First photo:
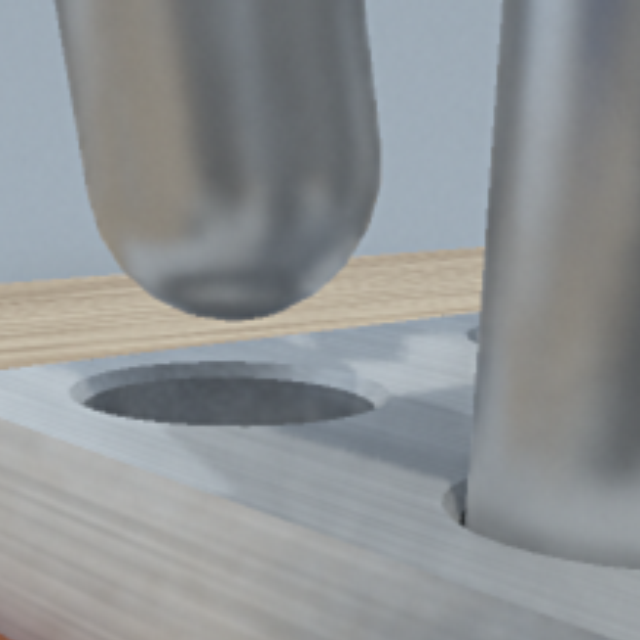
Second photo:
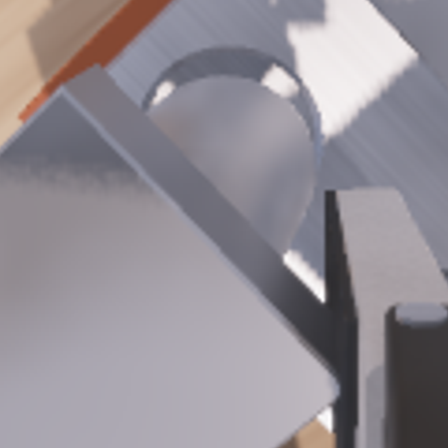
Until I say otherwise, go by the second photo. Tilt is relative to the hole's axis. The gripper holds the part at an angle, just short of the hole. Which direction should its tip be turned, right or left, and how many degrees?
Left, 10 degrees
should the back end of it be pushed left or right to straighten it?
right
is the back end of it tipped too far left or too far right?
left
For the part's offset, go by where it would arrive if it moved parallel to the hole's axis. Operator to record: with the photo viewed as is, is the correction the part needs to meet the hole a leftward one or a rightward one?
Leftward
